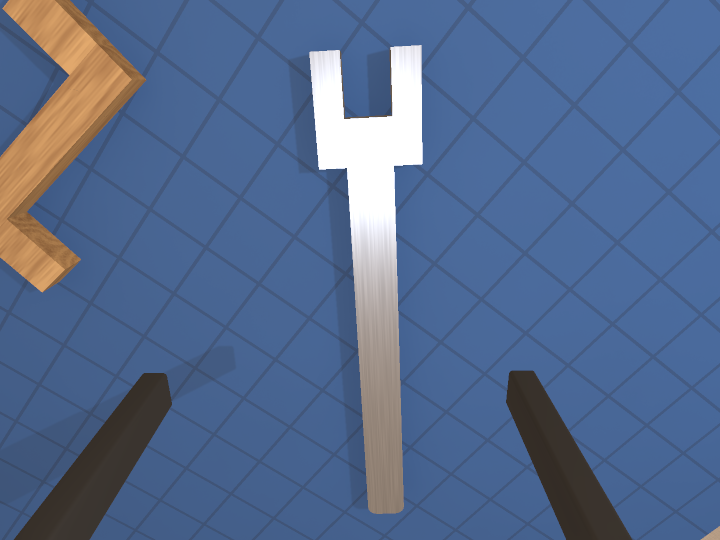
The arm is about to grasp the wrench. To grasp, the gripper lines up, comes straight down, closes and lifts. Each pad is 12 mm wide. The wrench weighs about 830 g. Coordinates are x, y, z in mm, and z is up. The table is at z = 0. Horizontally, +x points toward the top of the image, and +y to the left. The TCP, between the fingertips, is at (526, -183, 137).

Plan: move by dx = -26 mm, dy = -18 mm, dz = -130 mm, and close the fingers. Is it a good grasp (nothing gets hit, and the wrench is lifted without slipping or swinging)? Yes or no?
Yes

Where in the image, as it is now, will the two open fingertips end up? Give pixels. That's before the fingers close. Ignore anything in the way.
(293, 296) and (472, 294)

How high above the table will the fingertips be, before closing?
6 mm

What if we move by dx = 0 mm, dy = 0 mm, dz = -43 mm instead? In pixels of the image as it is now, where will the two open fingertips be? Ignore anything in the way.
(212, 324) and (477, 322)

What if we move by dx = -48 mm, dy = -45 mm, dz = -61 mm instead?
(332, 403) and (559, 401)
